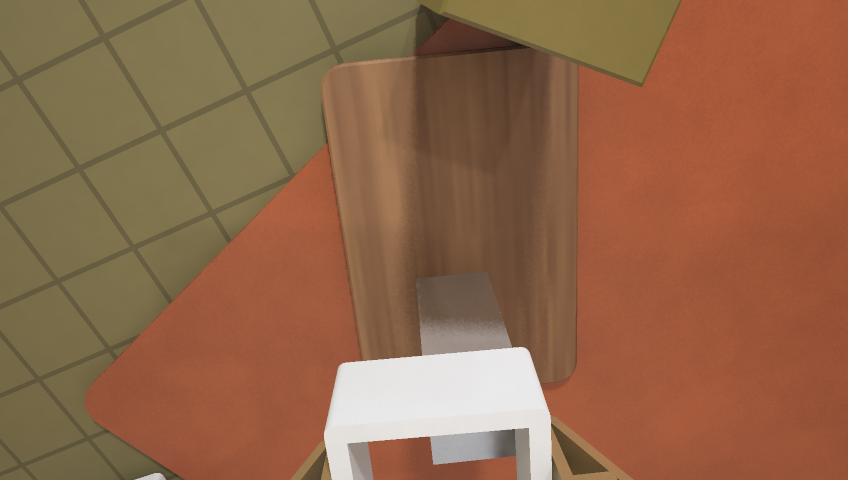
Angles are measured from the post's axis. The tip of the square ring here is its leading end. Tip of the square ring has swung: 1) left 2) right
2
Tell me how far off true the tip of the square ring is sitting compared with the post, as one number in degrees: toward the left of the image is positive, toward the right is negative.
-2°
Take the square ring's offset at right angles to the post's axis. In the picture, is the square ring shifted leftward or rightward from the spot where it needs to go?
It's shifted leftward.
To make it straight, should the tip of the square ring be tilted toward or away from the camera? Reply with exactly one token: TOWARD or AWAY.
TOWARD
